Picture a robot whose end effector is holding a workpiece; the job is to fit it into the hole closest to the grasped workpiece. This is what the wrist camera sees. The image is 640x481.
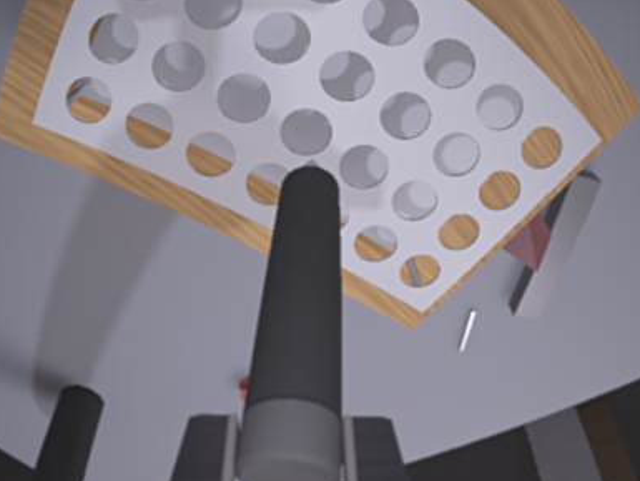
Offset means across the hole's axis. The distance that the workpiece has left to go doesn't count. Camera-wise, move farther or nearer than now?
Nearer

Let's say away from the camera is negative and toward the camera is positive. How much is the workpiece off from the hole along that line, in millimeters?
-6.0 mm

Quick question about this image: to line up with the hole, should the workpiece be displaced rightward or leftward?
It should be displaced leftward.

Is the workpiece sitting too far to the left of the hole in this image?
No

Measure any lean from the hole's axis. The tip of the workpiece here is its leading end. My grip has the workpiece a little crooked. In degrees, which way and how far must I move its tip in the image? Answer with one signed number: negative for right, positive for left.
4°

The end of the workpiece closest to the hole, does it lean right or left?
It leans right.

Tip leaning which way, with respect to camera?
Toward the camera.

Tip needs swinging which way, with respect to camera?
Away from the camera.
